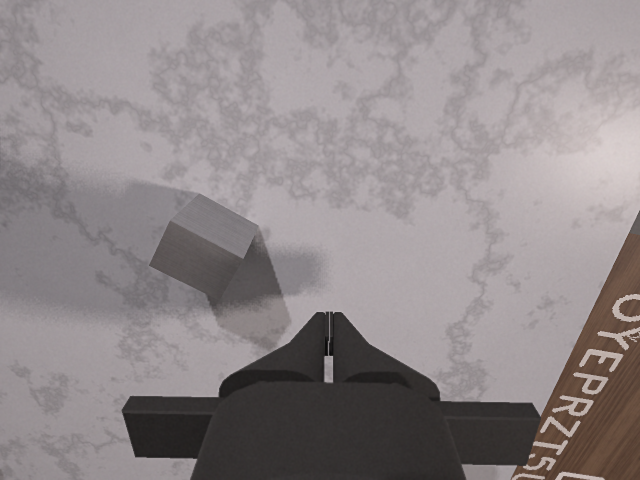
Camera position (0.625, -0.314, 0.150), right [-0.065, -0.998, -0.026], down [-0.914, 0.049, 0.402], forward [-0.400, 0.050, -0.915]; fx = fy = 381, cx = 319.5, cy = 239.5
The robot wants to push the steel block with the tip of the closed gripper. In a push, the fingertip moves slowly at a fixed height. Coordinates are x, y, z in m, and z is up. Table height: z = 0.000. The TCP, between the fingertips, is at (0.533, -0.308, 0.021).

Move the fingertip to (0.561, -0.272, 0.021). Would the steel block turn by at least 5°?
No
